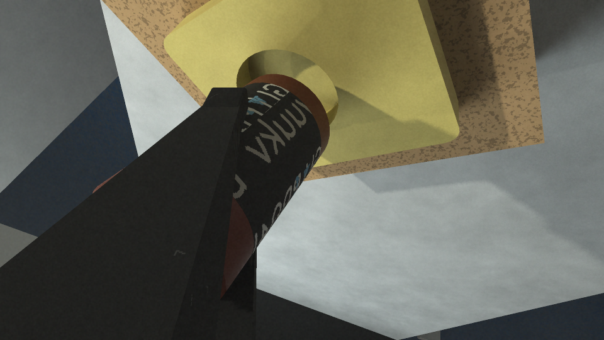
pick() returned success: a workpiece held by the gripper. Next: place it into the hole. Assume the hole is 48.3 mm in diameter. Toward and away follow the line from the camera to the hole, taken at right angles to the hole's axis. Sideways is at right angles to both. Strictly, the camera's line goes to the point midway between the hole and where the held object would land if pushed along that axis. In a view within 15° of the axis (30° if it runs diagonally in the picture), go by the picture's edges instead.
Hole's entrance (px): (286,97)
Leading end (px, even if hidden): (284,120)
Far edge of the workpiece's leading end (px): (269,149)
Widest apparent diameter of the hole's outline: 107 px
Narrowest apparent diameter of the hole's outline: 79 px
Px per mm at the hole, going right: 2.2
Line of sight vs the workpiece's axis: 39°
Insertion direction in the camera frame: [0.26, -0.76, 0.59]
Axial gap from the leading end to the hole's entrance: 13.7 mm
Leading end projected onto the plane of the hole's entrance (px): (293,100)
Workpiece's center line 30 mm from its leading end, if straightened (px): (261,174)
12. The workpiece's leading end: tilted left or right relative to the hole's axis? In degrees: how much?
Right, 13°
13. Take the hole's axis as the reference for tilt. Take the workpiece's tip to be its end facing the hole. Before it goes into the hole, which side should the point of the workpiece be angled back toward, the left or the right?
It should be angled back toward the left.
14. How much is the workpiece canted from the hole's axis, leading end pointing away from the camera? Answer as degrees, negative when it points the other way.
10
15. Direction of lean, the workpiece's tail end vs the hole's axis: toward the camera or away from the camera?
Toward
